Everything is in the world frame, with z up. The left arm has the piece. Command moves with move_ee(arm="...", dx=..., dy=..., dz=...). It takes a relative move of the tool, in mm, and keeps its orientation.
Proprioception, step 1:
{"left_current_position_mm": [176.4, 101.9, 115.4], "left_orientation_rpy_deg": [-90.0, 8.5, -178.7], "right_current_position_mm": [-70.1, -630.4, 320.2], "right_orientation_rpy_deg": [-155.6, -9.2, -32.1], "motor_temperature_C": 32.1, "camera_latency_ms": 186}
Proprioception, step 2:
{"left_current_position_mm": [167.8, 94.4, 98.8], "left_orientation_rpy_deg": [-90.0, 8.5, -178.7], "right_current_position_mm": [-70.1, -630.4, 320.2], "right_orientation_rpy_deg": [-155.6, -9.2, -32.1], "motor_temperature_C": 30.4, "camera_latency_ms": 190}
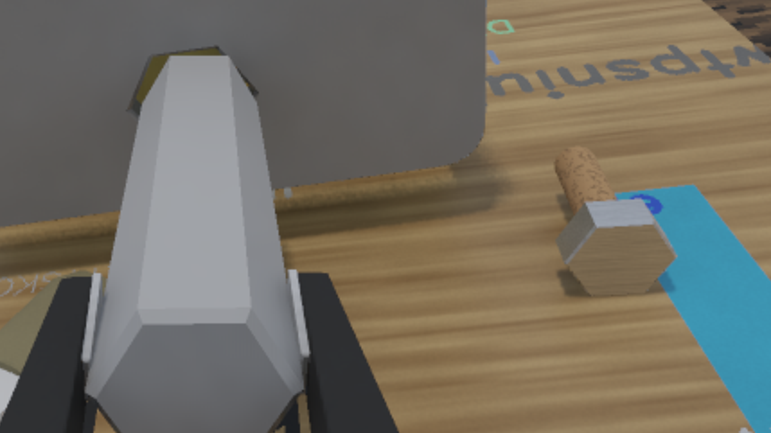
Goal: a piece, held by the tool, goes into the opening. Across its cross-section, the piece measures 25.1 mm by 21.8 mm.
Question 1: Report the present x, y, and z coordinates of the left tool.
[167.8, 94.4, 98.8]
